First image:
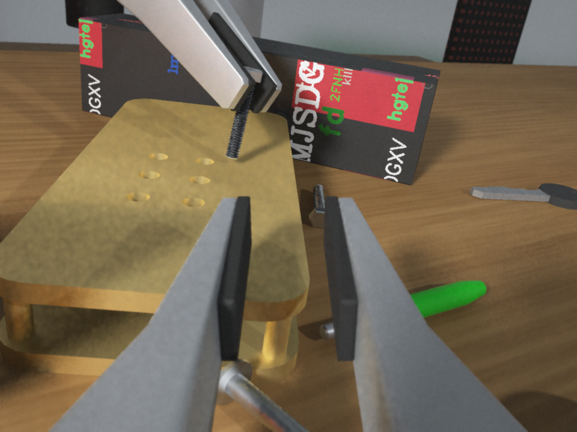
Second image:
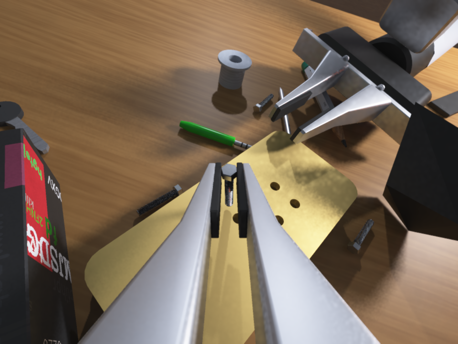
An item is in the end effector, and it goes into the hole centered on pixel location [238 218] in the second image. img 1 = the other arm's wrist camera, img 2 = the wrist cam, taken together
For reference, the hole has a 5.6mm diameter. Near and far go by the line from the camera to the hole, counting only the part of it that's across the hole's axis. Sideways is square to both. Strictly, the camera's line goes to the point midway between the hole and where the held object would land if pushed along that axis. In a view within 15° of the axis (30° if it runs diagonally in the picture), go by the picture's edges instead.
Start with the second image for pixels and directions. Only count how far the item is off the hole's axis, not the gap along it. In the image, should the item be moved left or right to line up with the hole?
Right
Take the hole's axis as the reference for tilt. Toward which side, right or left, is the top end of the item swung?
left
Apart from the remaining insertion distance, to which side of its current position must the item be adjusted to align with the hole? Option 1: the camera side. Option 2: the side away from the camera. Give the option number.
1
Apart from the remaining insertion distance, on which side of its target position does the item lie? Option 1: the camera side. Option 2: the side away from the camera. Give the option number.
2
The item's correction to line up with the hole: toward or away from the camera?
Toward
